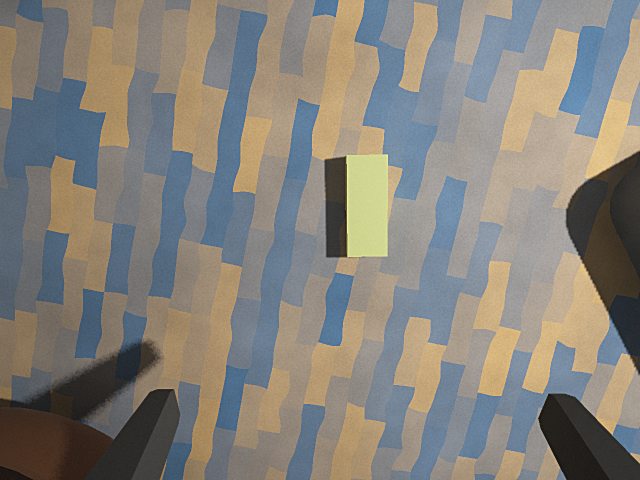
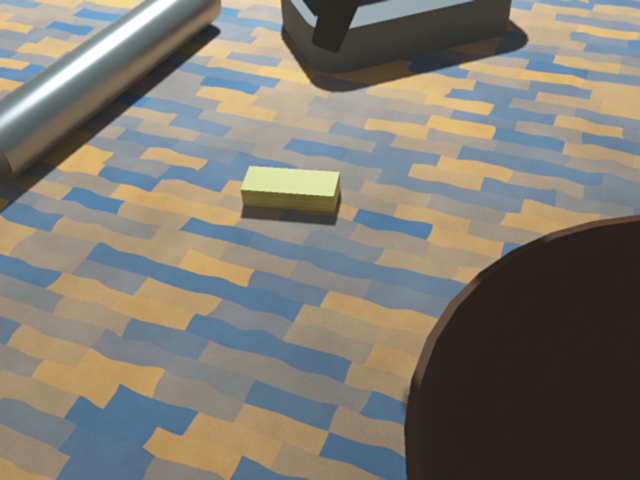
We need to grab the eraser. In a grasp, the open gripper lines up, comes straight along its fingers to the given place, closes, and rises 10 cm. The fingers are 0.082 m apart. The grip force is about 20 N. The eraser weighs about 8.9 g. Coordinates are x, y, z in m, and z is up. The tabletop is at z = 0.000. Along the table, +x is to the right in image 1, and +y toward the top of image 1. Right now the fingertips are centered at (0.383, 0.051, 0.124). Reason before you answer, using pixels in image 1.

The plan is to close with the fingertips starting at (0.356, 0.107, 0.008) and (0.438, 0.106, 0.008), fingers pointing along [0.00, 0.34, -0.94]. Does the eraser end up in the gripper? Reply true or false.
Open fingertips: (284, 166) and (450, 168)
Their height above the table: 0.008 m
Way in: clear.
The fingers overlap it by 0.005 m from their tips.
Width at the pads: 0.020 m
Once gripped, the pads press on it head-on.
Weight: about 8.9 g
Center of mass: (366, 205)
The pads can hold that.
Answer: true
